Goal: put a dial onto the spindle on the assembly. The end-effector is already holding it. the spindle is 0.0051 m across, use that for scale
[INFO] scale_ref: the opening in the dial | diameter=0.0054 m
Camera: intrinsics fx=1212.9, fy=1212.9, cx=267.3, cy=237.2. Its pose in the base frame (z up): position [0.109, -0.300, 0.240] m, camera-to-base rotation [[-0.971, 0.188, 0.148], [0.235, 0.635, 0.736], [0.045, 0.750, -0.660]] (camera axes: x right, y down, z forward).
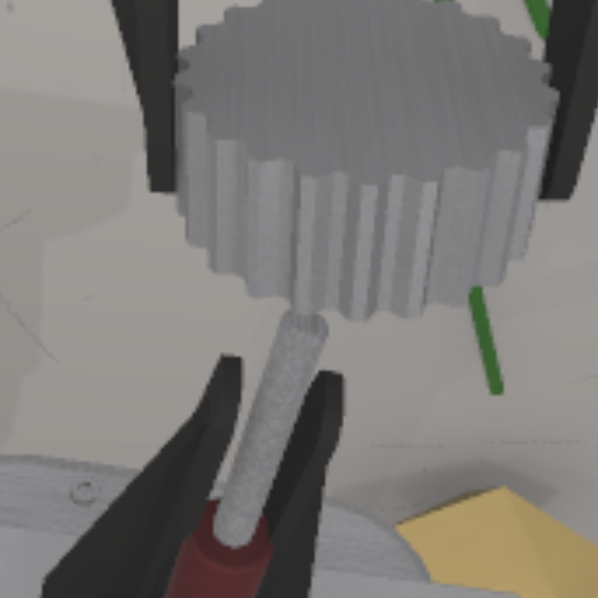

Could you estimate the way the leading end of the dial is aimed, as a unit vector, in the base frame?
[0.26, 0.95, 0.18]
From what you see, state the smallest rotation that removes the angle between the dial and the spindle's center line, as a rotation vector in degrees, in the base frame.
[-4, 3, -11]
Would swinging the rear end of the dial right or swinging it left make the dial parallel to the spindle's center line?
right
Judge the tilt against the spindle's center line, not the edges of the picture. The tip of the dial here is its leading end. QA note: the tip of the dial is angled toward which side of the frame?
Right
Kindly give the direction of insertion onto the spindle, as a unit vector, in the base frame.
[0.44, 0.89, 0.10]
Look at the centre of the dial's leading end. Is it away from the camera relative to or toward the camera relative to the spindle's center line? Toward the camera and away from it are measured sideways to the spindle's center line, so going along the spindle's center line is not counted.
toward
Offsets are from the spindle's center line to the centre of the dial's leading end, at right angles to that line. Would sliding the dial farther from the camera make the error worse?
No
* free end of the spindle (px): x=306, y=320
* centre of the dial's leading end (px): x=354, y=203
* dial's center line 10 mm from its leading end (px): x=361, y=111
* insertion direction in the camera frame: [-0.22, 0.72, 0.66]
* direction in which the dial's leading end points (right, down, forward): [-0.02, 0.78, 0.62]
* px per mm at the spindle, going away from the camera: 6.8
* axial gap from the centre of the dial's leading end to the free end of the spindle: 0.018 m
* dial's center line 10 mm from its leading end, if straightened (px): x=384, y=117
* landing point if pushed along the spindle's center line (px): x=308, y=331
